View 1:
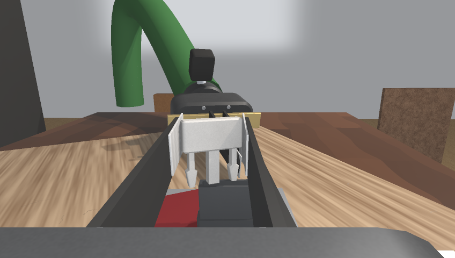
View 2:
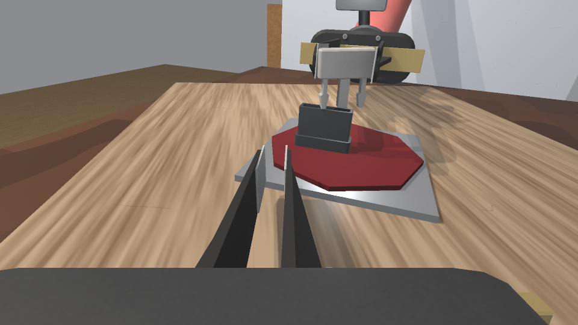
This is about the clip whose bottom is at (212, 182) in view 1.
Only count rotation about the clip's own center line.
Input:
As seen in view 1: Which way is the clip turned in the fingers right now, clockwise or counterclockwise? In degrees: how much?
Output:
23° counterclockwise

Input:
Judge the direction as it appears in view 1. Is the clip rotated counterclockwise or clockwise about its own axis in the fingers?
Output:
Counterclockwise

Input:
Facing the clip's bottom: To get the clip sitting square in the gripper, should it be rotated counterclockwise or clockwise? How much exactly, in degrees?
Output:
23° counterclockwise

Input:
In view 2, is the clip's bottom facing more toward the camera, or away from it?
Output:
Away
